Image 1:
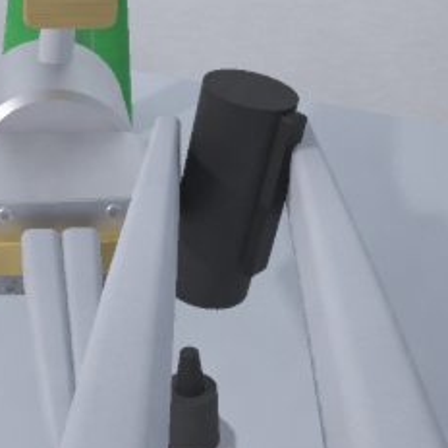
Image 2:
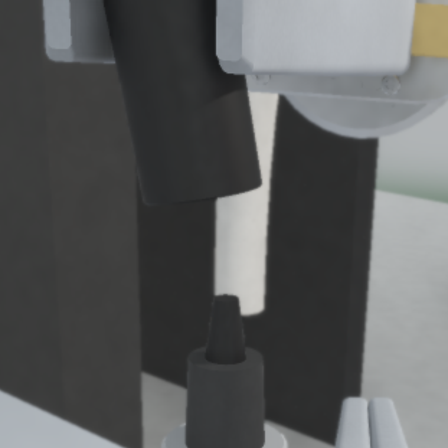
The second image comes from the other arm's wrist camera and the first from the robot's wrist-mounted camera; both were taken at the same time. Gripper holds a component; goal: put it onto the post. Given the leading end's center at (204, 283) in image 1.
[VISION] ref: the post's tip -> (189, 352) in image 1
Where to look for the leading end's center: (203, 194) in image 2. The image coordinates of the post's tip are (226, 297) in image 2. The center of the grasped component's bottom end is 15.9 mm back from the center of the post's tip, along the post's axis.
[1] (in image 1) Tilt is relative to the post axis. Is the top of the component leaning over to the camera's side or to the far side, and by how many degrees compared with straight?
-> To the camera's side, 2 degrees.
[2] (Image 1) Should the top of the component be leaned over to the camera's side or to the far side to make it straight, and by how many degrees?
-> To the far side, 2 degrees.
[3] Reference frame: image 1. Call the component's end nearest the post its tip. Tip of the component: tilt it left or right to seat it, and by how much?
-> Right by 11°
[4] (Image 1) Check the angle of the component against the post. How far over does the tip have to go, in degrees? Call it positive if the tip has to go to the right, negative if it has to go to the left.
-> +11°
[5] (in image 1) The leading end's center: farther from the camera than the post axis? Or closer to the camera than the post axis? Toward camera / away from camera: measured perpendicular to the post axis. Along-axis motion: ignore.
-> farther
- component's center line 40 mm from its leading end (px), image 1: (248, 100)
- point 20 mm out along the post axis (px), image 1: (188, 270)
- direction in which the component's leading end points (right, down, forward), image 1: [-0.20, 0.90, 0.38]
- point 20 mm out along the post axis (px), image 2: (227, 166)
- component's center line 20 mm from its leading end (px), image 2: (177, 50)
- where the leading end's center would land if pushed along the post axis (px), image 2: (203, 298)
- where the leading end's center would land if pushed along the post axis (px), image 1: (204, 347)
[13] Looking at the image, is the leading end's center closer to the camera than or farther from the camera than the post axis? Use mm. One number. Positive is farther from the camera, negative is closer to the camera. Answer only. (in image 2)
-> -0.6
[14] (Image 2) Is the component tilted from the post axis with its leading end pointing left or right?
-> right
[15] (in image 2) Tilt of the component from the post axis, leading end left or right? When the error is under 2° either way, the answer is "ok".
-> right
